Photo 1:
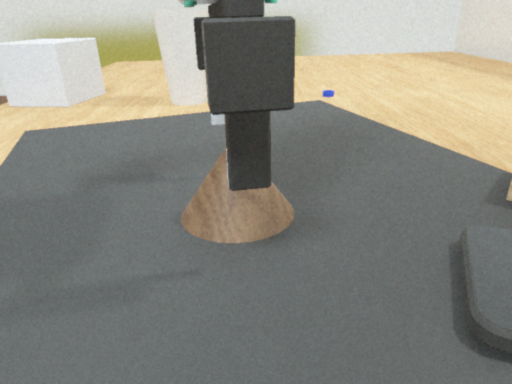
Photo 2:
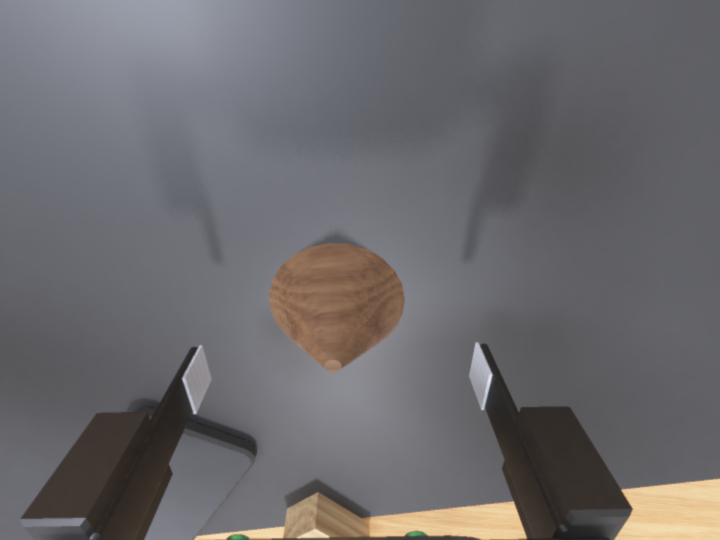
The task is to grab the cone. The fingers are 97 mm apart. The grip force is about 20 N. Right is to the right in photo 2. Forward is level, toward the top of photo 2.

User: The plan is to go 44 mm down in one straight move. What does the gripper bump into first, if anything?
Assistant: The table
